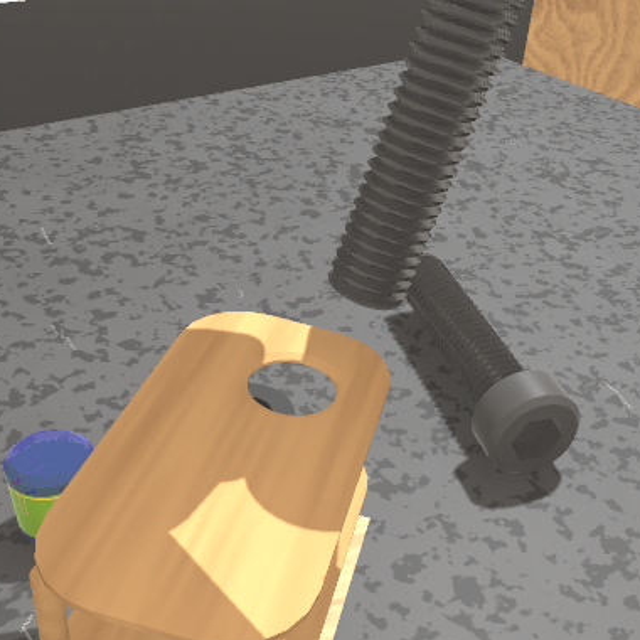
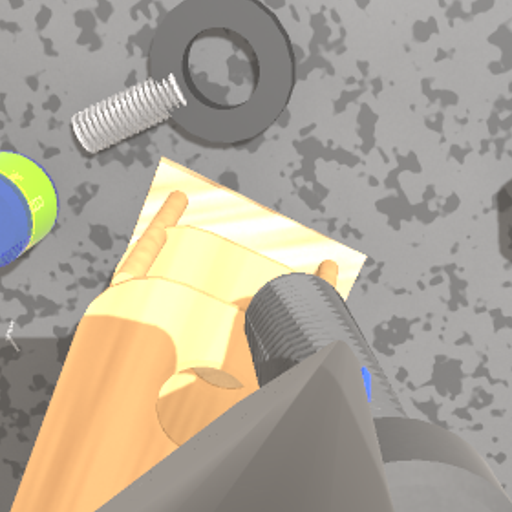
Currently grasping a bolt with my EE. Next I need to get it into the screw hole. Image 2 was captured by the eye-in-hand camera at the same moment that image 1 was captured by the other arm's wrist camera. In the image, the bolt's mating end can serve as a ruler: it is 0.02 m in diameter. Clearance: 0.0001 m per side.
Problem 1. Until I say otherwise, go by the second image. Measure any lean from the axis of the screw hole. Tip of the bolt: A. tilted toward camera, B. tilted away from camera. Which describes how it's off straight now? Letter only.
B

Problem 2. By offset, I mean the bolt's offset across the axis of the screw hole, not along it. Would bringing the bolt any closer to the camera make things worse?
Yes

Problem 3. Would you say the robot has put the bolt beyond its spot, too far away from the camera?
No
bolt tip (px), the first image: (364, 290)
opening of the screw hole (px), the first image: (293, 383)
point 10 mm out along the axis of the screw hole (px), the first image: (297, 347)
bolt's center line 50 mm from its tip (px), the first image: (443, 86)
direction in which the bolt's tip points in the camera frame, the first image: [-0.33, 0.78, 0.53]
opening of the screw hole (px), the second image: (205, 413)
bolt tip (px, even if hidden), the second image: (296, 321)
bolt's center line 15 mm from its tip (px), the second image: (306, 346)
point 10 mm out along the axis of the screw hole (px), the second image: (197, 435)
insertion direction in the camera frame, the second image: [0.02, -0.48, 0.88]
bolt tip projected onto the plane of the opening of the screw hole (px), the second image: (300, 303)
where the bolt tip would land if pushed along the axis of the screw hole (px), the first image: (359, 323)

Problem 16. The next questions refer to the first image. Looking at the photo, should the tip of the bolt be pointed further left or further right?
It should be pointed further right.
